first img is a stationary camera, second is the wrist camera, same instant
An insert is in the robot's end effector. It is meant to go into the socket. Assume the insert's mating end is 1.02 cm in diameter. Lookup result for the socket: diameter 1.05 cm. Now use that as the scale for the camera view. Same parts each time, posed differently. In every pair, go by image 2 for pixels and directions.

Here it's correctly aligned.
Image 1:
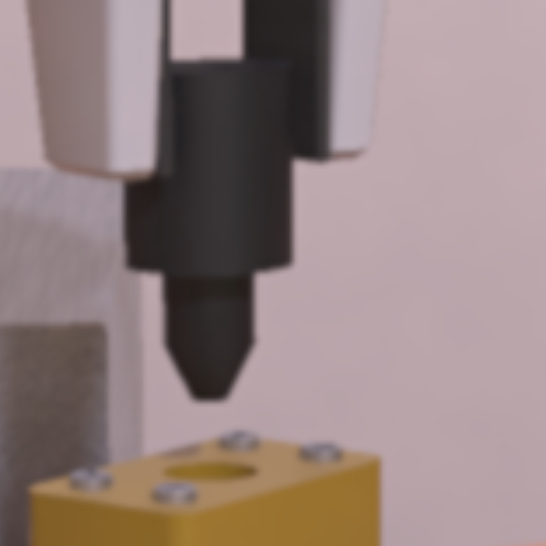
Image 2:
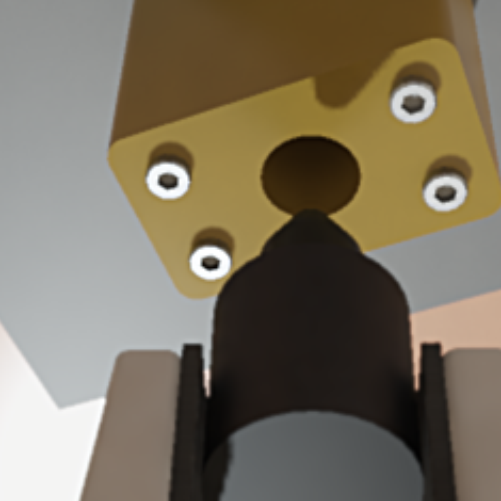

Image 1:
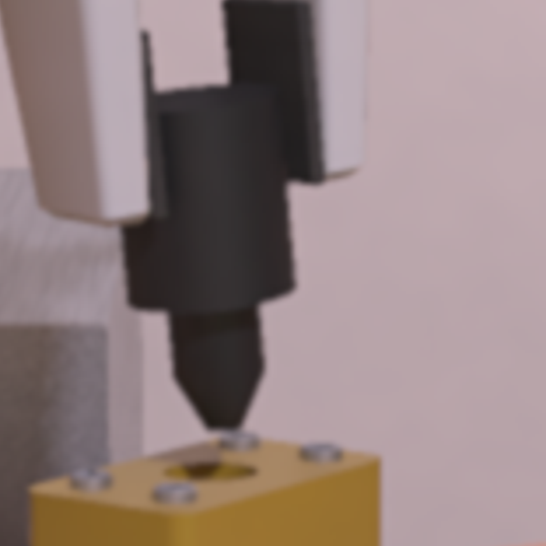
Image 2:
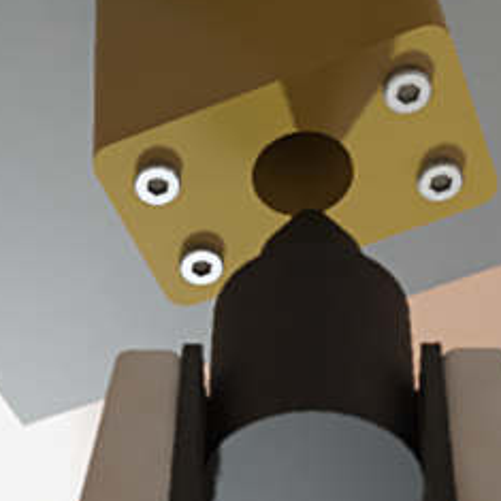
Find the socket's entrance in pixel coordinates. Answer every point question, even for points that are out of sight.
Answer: [302, 174]

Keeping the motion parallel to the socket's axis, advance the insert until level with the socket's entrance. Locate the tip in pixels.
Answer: [305, 194]

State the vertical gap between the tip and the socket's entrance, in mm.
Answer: 5.2
